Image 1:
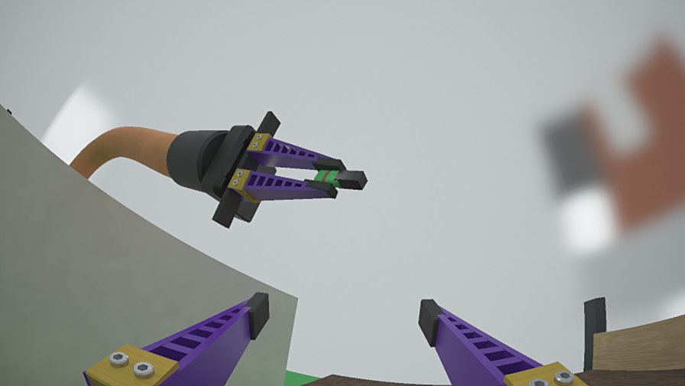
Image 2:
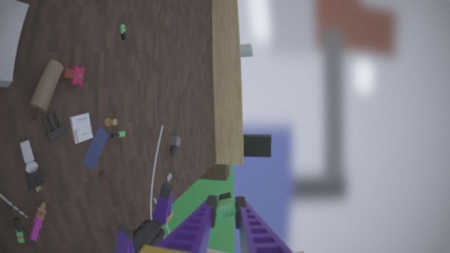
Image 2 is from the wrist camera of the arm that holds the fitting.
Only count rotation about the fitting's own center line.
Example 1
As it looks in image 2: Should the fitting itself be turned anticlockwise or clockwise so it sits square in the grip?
Clockwise
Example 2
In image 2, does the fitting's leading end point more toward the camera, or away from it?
Away
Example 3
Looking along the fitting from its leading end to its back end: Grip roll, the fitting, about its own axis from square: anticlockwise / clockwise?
Clockwise
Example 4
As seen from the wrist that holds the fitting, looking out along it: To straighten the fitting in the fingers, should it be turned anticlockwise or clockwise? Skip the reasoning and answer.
Clockwise
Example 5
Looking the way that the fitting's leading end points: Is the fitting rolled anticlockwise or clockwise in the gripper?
Anticlockwise
